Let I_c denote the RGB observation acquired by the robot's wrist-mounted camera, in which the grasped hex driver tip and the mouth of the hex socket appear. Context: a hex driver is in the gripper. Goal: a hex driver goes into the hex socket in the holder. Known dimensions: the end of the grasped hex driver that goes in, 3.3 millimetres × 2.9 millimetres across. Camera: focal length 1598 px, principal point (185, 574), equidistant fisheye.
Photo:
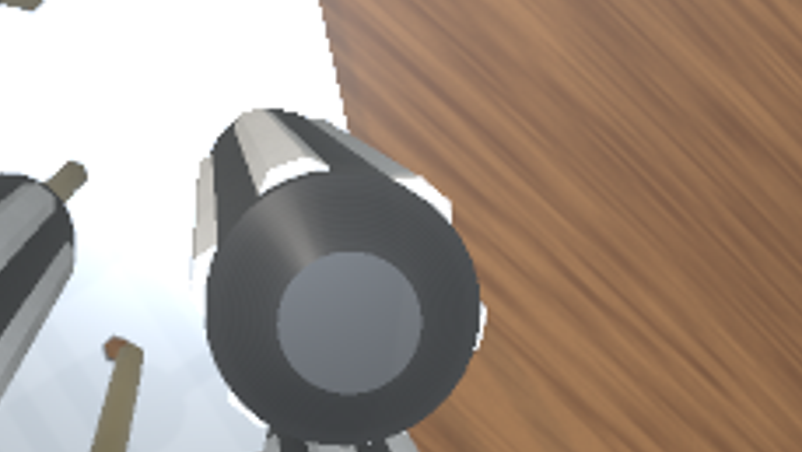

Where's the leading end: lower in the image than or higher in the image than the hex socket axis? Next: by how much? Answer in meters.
Higher, 0.0014 m
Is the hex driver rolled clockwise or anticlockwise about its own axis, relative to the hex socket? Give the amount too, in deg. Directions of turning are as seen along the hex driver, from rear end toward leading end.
Unclear from this view: probably between 19° clockwise and 13° anticlockwise. I'd look again from closer, or from another side.
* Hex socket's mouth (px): (117, 350)
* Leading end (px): (131, 355)
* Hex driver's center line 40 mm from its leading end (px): (112, 435)
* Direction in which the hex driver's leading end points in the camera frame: [0.01, -0.32, 0.95]
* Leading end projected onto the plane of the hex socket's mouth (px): (134, 339)
